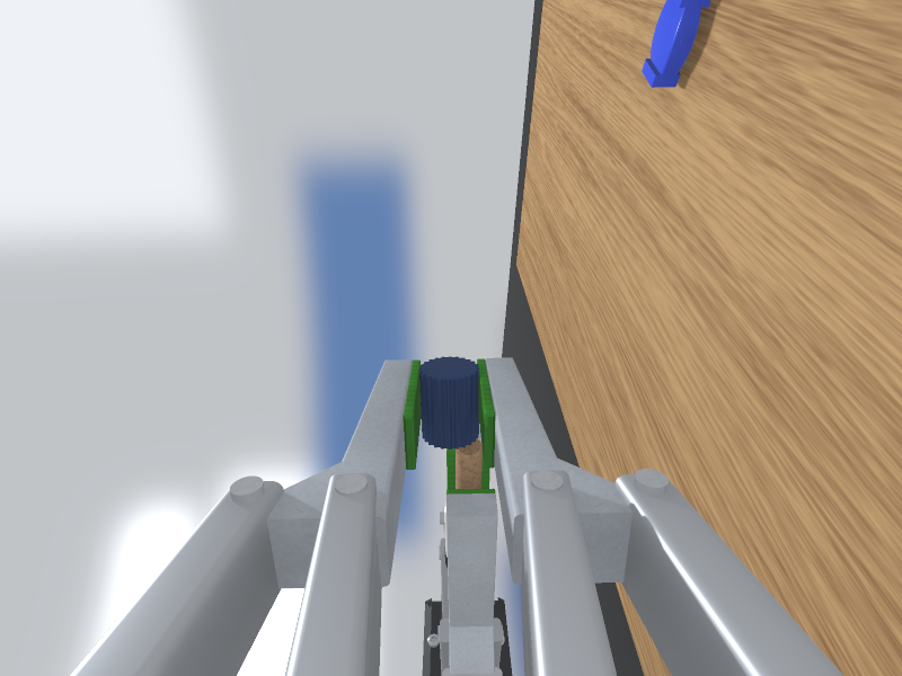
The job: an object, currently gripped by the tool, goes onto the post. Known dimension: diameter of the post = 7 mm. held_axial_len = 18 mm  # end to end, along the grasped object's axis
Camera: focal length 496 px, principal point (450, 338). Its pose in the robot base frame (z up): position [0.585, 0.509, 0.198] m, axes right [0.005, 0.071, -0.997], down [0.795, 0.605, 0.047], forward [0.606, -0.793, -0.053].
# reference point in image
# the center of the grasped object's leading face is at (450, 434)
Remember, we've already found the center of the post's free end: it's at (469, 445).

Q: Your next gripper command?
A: Tilt the object's tail end 17.5° toward the camera, pivoting on its leading end. Shift the object 4.7 mm right and 0.9 mm toward the camera. Then slide it straight on.
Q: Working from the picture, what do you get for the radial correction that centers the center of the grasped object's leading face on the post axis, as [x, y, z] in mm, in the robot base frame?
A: [0.0, 1.3, -4.6]
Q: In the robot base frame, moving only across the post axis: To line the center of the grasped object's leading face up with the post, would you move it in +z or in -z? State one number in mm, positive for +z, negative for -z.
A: -4.6
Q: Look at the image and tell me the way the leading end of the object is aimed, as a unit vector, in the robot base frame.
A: [0.95, 0.30, 0.01]
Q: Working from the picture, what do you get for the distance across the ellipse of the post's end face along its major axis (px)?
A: 23 px
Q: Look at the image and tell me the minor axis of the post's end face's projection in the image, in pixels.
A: 18 px
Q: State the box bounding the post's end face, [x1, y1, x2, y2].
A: [457, 437, 480, 455]
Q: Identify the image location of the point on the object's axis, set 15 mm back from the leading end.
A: (449, 379)
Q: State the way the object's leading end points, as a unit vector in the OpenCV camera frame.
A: [0.02, 0.94, 0.34]
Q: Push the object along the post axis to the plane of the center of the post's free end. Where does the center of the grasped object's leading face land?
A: (450, 443)
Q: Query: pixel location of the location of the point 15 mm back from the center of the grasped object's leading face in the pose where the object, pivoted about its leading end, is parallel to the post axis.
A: (449, 390)
